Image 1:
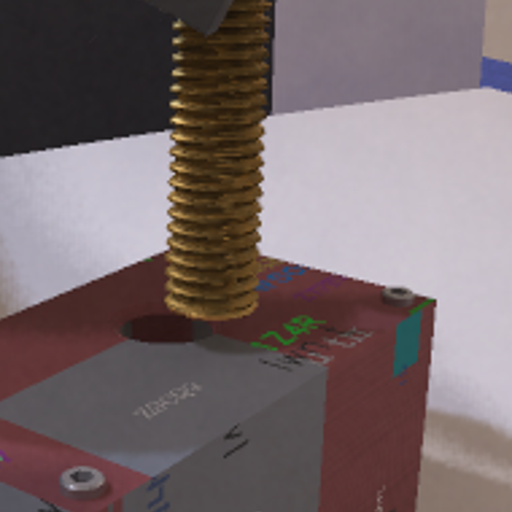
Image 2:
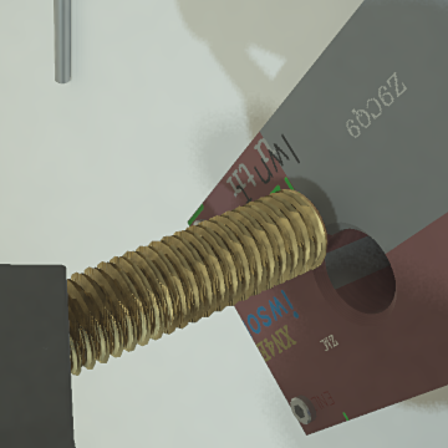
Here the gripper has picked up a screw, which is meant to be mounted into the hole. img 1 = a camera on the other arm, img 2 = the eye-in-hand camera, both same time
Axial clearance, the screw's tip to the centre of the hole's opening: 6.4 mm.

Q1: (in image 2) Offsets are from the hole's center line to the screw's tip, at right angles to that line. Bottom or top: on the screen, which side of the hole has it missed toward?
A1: top

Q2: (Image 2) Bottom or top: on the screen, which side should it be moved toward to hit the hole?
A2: bottom

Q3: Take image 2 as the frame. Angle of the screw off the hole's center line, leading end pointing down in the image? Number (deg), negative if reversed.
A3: -1

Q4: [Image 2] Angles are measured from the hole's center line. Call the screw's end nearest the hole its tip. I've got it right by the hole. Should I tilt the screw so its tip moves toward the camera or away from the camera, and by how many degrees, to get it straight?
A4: Tip away from the camera, 2°
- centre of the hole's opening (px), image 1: (166, 321)
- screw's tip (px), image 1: (211, 306)
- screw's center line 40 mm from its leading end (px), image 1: (219, 70)
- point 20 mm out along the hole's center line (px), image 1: (167, 213)
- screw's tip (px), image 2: (298, 228)
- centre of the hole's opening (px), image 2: (351, 275)
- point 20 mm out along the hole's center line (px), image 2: (263, 313)
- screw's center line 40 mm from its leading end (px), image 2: (107, 310)
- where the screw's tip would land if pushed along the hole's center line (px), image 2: (325, 217)
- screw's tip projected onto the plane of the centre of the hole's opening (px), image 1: (210, 340)

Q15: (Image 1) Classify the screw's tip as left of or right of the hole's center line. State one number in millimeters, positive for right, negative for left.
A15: 7.7
